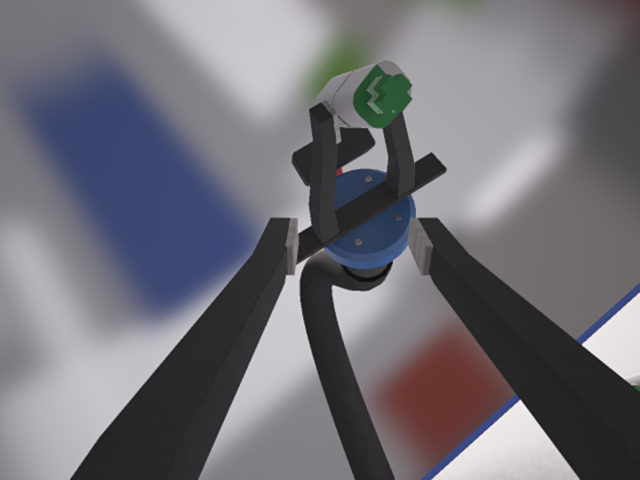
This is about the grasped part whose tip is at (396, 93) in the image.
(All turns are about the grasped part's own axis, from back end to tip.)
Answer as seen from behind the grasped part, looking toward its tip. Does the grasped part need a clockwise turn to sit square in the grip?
No
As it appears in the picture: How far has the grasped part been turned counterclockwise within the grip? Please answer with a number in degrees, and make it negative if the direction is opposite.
21.6
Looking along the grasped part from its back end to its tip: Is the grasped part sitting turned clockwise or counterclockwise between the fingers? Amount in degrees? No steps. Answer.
Clockwise, 21.6°
